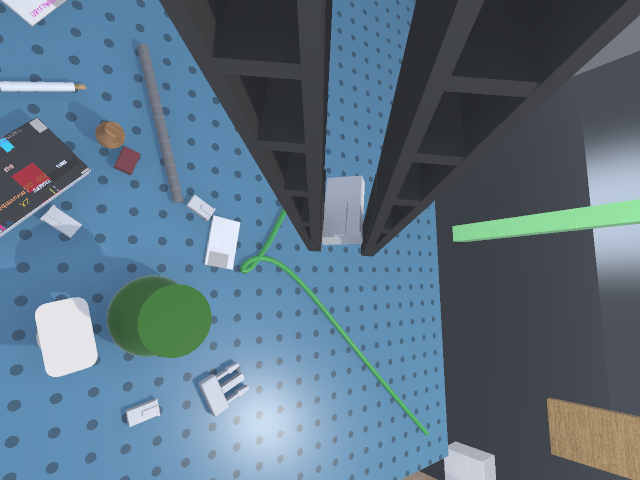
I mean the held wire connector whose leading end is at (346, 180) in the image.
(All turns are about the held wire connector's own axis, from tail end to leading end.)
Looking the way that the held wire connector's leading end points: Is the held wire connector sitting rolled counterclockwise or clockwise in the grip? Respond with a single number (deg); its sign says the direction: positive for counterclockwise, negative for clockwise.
15.9
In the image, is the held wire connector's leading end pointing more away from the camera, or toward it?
away
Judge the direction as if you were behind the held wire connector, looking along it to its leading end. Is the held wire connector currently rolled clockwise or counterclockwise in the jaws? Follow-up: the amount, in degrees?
15.9° counterclockwise
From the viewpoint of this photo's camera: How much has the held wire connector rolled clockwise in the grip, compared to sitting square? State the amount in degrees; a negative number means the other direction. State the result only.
-15.9
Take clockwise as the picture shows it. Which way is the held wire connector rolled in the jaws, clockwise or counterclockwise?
counterclockwise
